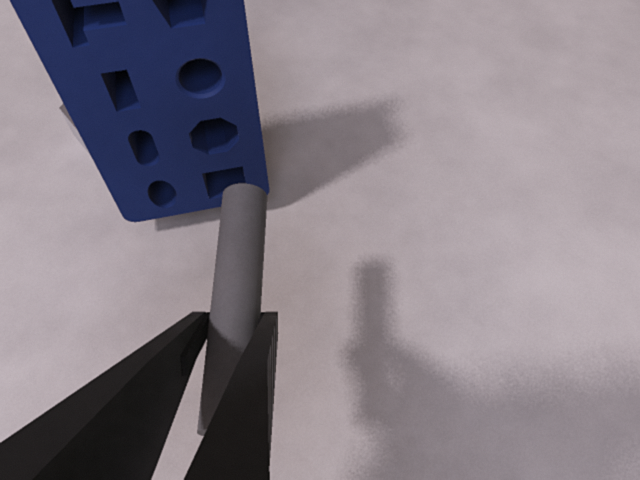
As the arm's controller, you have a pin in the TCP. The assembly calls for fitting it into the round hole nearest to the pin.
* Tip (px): x=245, y=196
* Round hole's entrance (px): x=200, y=78
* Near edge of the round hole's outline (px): x=197, y=60
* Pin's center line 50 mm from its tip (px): x=232, y=354
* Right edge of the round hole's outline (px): x=222, y=76
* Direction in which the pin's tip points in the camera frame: [0.00, -0.87, 0.50]
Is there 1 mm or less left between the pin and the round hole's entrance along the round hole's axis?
No
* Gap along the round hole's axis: 58.6 mm
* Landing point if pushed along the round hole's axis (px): x=220, y=74
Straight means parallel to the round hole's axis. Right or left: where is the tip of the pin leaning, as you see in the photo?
right
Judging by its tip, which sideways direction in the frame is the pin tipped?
Right
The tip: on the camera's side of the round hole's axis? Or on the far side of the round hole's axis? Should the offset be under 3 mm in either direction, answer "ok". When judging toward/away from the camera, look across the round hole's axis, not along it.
ok
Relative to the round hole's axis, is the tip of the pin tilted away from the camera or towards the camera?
Towards
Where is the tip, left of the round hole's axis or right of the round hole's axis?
Right
